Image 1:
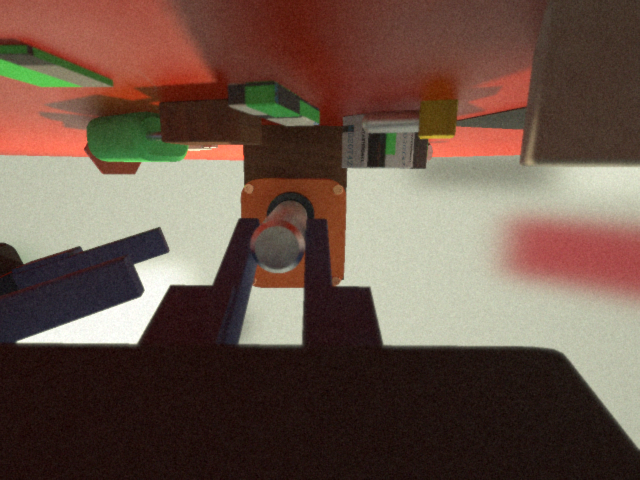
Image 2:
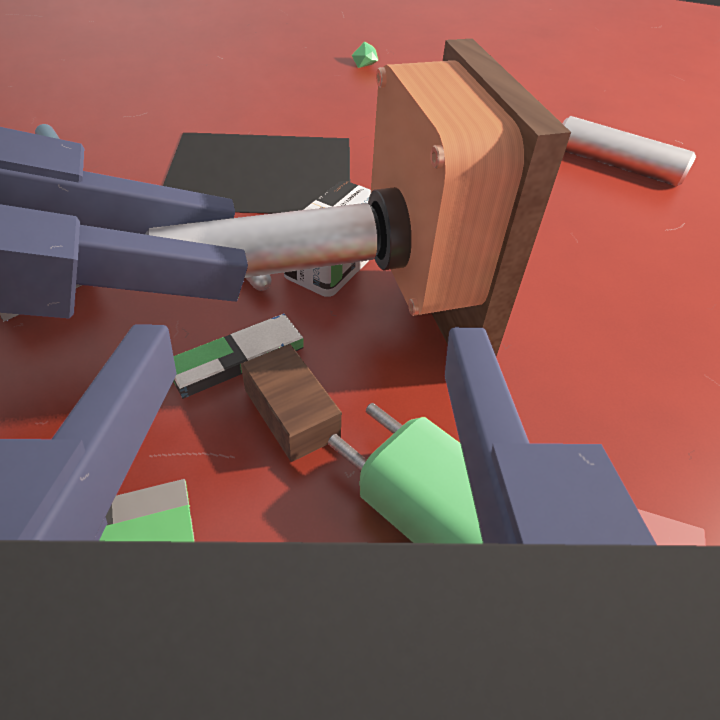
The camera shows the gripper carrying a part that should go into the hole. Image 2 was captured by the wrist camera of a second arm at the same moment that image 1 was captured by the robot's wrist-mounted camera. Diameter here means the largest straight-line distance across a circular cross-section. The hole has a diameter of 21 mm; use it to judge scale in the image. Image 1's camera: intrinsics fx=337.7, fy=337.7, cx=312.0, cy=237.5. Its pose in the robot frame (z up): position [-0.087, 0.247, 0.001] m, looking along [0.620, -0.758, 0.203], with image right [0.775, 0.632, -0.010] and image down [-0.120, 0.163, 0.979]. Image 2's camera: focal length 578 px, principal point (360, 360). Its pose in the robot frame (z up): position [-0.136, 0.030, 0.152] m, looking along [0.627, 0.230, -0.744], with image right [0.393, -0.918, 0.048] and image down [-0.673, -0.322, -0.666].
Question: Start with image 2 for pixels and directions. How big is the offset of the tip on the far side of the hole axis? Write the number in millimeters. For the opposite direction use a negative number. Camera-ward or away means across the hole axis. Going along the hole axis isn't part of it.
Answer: -0.2
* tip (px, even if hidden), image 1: (290, 217)
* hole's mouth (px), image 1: (290, 216)
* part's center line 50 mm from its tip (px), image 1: (283, 233)
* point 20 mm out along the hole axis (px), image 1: (288, 221)
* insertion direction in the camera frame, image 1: [0.00, -0.20, 0.98]
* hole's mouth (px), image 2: (377, 230)
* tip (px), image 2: (374, 231)
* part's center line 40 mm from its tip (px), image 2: (262, 245)
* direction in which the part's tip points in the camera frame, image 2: [0.96, -0.17, 0.22]
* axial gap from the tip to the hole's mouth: 1.5 mm
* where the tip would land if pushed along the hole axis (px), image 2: (377, 230)
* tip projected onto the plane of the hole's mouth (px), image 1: (290, 216)
